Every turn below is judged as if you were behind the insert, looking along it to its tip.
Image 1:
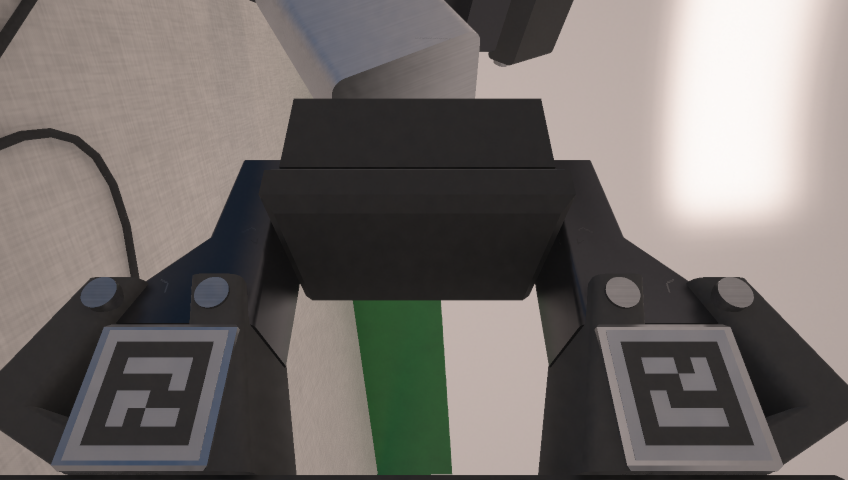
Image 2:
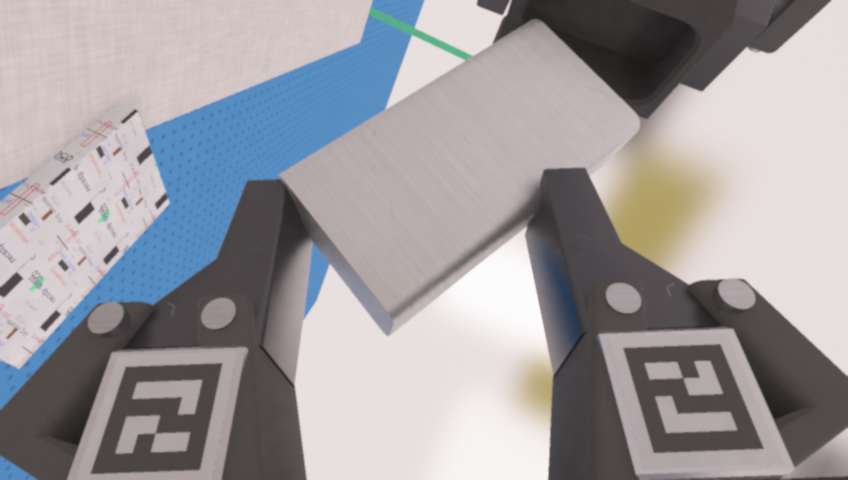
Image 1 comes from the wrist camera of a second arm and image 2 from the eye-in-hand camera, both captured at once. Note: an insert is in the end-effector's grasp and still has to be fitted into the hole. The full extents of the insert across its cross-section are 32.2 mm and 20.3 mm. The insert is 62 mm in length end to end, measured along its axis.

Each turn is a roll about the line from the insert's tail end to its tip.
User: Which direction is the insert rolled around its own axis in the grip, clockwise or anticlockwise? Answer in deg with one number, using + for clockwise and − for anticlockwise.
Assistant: +12
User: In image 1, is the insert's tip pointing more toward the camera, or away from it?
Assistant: Toward
